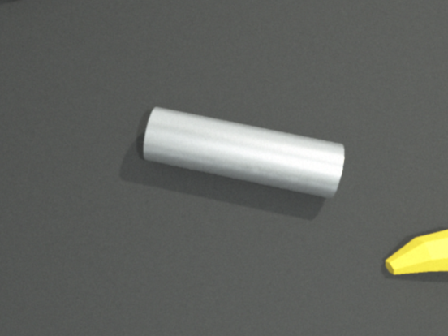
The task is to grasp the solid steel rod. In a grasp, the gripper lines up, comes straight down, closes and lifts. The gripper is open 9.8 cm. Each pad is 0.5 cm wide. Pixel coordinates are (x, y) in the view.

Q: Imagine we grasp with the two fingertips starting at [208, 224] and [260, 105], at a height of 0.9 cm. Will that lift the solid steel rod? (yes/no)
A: yes
